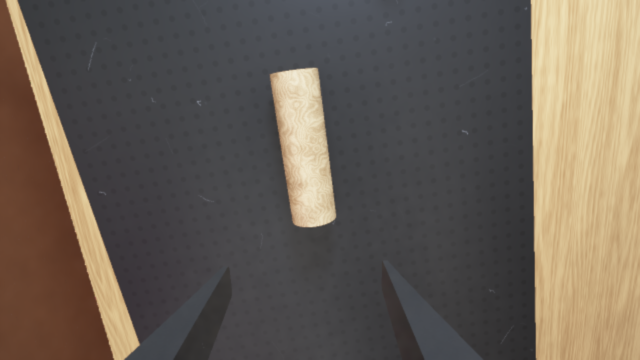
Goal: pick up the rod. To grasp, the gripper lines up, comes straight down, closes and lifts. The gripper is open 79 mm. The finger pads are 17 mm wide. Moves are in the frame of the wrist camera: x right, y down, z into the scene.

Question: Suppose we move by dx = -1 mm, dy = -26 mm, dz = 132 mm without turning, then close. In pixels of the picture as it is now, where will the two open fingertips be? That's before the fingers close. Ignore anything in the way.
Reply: (267, 208) and (354, 205)

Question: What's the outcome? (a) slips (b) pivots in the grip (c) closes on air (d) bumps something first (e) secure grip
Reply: a
